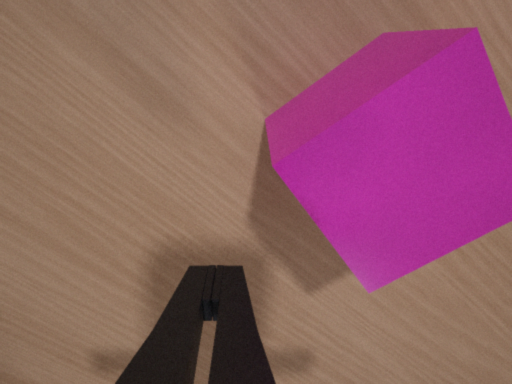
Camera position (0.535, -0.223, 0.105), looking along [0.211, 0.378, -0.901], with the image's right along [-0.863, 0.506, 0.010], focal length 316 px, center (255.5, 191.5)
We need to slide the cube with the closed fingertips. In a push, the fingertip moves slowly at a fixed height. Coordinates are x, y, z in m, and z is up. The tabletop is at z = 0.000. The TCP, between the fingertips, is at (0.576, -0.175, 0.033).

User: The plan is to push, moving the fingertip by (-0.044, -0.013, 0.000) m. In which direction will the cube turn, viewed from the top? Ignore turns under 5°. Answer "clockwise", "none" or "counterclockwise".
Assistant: clockwise
